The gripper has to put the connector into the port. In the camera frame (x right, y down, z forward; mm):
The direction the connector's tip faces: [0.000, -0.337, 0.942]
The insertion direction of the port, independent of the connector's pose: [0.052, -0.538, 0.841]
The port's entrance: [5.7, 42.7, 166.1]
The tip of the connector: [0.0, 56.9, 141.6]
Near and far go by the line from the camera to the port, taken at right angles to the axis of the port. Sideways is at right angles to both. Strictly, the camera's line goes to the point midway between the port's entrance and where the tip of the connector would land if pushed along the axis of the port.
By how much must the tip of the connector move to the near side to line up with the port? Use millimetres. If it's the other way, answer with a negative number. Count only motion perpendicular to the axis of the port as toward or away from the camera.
-1
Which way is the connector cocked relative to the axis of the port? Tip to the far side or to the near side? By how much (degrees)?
Far side, 13.0 degrees
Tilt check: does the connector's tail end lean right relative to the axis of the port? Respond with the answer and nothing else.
Yes
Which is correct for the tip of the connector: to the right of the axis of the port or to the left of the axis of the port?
Left
